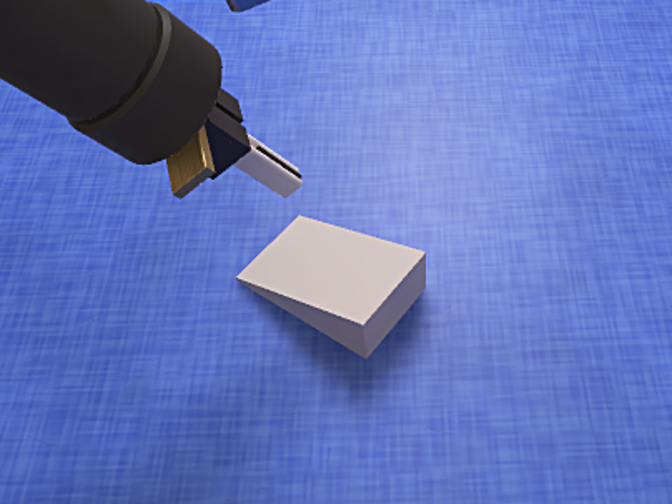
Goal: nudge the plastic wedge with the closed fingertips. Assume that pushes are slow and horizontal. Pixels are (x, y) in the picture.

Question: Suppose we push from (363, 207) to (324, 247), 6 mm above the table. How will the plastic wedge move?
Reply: It slides, and turns counterclockwise by about 20° (seen from above).
